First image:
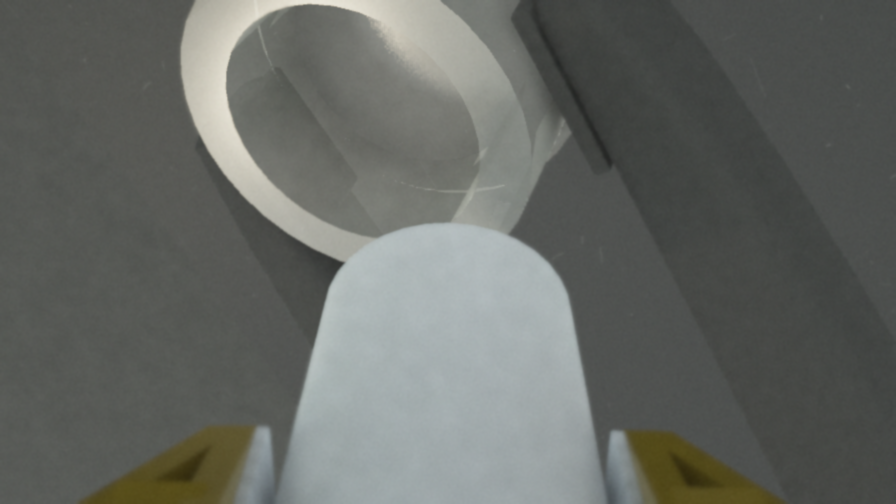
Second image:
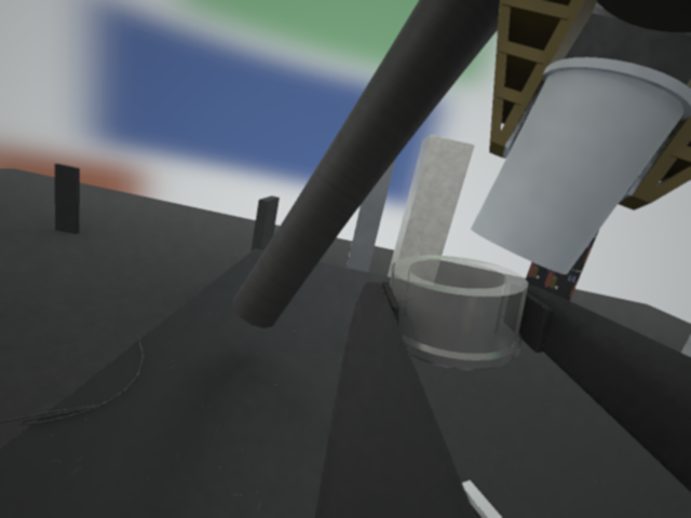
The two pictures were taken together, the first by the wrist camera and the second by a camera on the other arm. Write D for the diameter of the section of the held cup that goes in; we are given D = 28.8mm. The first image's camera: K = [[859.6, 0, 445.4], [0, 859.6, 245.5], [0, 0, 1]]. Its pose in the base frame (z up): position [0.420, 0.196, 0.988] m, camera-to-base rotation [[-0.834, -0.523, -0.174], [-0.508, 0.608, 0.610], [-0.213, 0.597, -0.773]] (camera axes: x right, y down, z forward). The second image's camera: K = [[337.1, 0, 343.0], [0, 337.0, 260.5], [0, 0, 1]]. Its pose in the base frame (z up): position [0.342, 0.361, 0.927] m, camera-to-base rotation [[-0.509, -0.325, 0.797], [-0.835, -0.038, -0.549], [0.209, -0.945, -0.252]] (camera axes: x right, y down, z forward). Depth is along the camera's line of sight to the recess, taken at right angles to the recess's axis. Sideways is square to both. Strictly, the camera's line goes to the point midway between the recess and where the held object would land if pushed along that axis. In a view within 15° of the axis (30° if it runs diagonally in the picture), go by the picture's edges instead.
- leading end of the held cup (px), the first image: (447, 323)
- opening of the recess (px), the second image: (456, 272)
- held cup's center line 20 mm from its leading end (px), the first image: (443, 459)
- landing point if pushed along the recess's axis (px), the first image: (485, 245)
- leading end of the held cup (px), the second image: (516, 249)
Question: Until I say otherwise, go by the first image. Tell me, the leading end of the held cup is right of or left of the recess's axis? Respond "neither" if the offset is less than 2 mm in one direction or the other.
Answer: right
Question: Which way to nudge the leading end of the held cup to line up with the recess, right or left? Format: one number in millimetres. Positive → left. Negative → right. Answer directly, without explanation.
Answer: +22.1
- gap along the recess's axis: 14.0 mm
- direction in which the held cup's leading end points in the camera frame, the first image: [0.02, -0.60, 0.80]
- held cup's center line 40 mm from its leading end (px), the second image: (598, 114)
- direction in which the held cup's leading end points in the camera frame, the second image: [-0.38, 0.87, 0.31]
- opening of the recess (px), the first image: (348, 133)
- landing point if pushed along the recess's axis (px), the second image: (508, 293)
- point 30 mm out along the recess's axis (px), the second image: (467, 188)
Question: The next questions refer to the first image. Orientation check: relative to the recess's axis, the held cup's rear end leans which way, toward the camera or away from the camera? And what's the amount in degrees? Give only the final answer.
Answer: toward, 15°
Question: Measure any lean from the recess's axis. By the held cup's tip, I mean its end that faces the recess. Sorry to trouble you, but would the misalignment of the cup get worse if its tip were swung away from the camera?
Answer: Yes
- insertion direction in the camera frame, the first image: [0.35, -0.65, 0.68]
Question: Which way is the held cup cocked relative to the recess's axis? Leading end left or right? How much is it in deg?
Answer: left, 14°
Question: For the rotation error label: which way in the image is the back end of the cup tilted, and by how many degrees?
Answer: Right, 14°
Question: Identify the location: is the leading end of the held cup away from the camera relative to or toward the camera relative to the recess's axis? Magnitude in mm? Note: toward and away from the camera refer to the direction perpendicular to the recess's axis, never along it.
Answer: away, 4.1 mm
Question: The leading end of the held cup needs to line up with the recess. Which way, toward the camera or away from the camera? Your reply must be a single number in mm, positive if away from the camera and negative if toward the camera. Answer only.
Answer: -4.1
